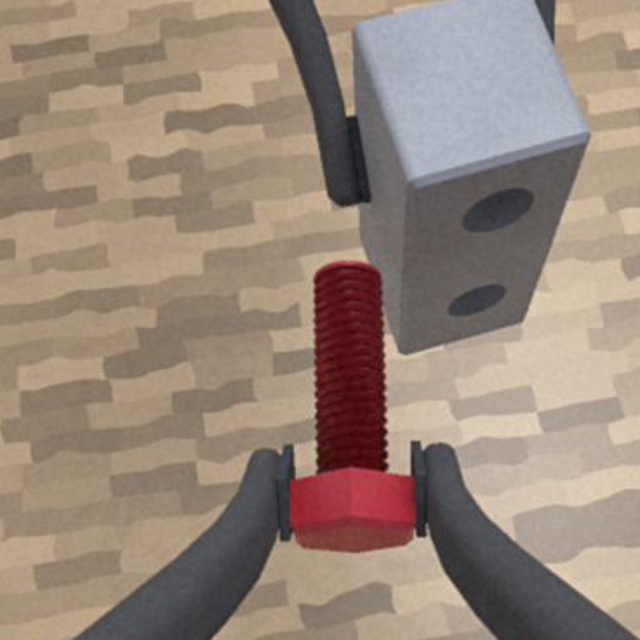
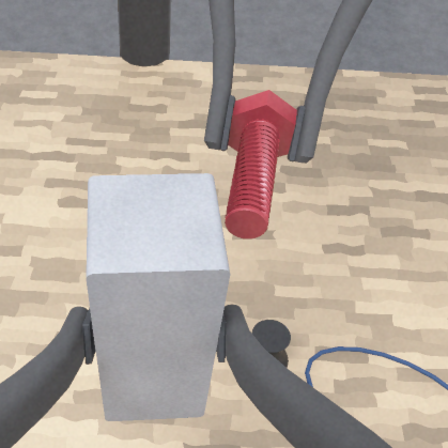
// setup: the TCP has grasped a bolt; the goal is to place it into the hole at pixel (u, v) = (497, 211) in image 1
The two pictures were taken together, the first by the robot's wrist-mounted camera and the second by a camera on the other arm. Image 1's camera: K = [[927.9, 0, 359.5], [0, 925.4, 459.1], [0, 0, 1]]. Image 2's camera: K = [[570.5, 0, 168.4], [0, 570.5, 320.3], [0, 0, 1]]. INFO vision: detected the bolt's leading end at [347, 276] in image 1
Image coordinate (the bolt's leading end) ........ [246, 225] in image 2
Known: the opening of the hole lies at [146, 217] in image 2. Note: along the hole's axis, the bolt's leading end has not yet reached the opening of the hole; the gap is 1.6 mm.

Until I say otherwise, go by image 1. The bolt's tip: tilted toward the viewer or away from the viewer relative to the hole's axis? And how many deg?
5° away
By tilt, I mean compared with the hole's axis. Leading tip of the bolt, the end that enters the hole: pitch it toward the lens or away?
Toward the lens
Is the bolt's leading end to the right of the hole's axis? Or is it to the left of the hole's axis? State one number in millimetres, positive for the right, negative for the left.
-27
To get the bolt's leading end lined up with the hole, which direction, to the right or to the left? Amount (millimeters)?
27 mm right
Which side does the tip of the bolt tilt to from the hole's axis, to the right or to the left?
right
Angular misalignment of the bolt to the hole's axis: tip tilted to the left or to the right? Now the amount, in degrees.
14° right
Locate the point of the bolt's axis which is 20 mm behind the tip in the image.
[350, 385]
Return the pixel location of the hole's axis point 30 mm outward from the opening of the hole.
[559, 372]
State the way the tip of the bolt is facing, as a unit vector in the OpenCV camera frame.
[-0.03, -0.95, 0.31]
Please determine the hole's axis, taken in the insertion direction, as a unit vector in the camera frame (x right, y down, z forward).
[-0.28, -0.92, 0.27]
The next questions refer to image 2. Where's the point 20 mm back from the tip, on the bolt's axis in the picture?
[254, 174]
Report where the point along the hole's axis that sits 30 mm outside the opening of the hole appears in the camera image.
[141, 143]
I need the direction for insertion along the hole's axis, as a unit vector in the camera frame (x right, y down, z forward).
[0.07, 0.82, -0.57]
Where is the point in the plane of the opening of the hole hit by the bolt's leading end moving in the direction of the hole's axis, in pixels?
[246, 229]
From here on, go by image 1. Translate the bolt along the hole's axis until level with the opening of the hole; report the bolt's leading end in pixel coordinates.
[345, 268]
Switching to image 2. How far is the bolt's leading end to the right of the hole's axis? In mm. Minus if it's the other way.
+25
